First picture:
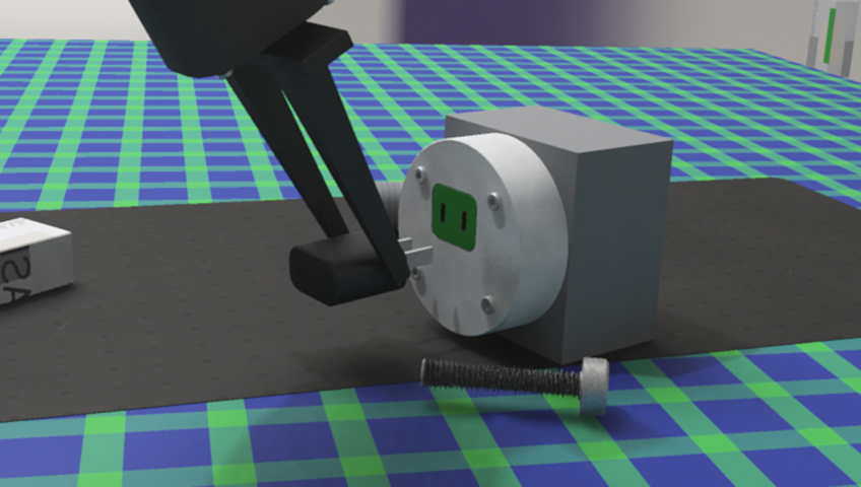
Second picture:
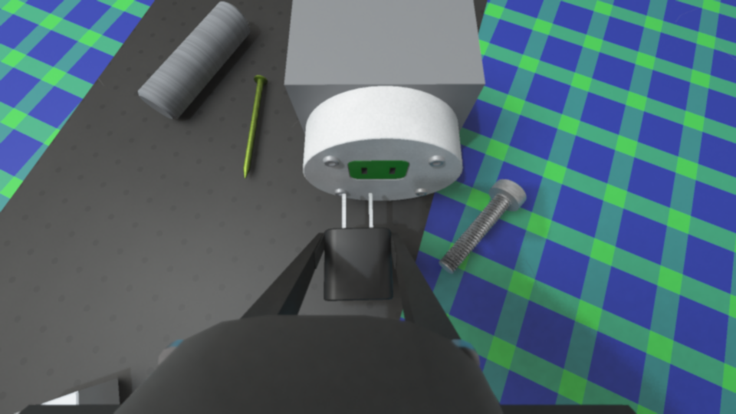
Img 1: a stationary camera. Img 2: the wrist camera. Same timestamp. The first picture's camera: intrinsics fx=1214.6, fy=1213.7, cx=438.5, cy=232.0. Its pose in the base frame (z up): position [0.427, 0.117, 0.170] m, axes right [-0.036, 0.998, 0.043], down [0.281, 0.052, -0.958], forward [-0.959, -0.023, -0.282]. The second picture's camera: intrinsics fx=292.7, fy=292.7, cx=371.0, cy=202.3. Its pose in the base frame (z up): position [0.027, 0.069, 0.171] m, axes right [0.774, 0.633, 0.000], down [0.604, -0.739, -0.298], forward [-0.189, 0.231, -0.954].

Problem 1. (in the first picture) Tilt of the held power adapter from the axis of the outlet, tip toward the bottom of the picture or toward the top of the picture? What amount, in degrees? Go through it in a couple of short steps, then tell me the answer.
Tip at (421, 250)
30 mm back along its center line: (356, 265)
If it were straight, that would be at (355, 262)
The difference has a component of 3.2 px toward the bottom of the picture
At about 2.77 px/mm, that's 3.2 / 2.77 = 1.2 mm
Its rear end leans asin(1.2 / 30) = 2° that way, so its tip points toward the top of the picture
Answer: Up, 2 degrees
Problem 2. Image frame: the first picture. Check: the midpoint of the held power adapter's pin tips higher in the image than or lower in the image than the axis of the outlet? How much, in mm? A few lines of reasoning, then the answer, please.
Tip at (421, 250), outlet at (453, 217)
Gap along the axis ≈ 6.3 mm
Pushed straight in, it lands at (435, 247)
Its miss has a component of 26.9 px toward the bottom of the picture
Scale that way ≈ 2.68 px/mm
Offset = 26.9 / 2.68 = 10.0 mm
Answer: Lower, 10.0 mm
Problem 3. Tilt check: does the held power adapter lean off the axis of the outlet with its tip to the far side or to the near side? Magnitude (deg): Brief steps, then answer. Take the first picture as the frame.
If it were straight, the held power adapter would be seen about 55° from end-on
It's seen about 54° from end-on
Its rear end leans 55 - 54 = 1° to the near side, so its tip points to the far side
Answer: Far side, 1 degree
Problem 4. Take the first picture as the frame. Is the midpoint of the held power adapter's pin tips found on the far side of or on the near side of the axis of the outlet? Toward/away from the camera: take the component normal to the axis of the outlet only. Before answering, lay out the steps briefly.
The first picture: tip at (421, 250), outlet at (453, 217)
The second picture: tip at (357, 194), outlet at (378, 170)
Let g be the gap along the axis, d the offset away from the first picture's camera, and s the offset downward in the first picture
s ≈ 10.0 mm
In the first picture it looks 13.7 mm out along the axis: 0.8 g + 0.6 d - 0.01 s = 13.7
In the second picture it looks -10.3 mm across the axis (right is positive): -0.95 d + 0.33 s = -10.3
Solving: g = 6.5 mm, d = 14.3 mm
Answer: Far side
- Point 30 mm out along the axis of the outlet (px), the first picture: (386, 228)
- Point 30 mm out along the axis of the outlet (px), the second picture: (379, 236)
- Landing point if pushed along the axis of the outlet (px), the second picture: (357, 182)
